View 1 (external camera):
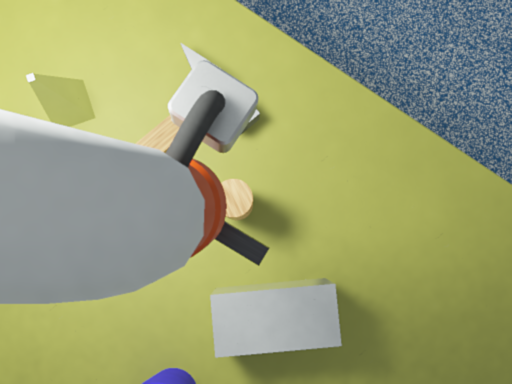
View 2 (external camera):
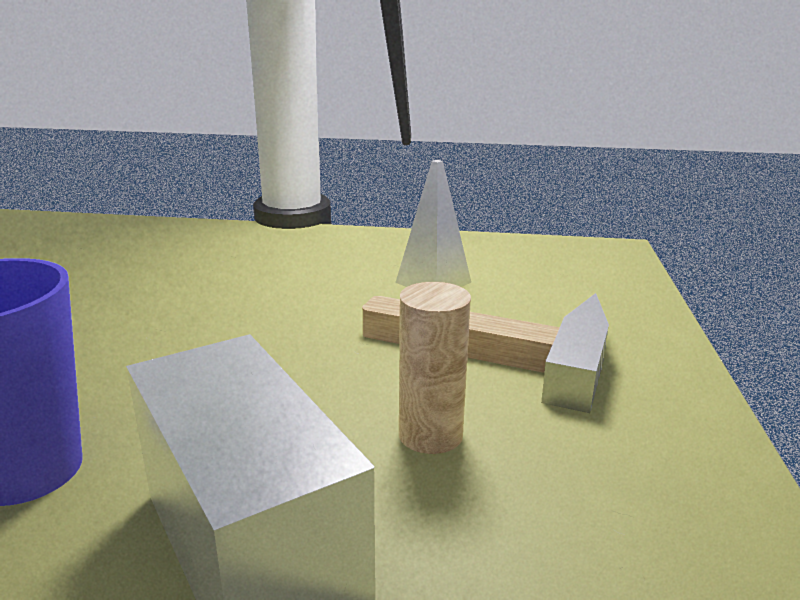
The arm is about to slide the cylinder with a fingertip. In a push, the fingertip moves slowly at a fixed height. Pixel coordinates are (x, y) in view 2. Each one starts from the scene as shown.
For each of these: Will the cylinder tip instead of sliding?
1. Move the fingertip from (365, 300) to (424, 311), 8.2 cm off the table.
Yes.
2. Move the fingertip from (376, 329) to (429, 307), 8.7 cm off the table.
Yes.
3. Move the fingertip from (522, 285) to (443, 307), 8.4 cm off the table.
Yes.
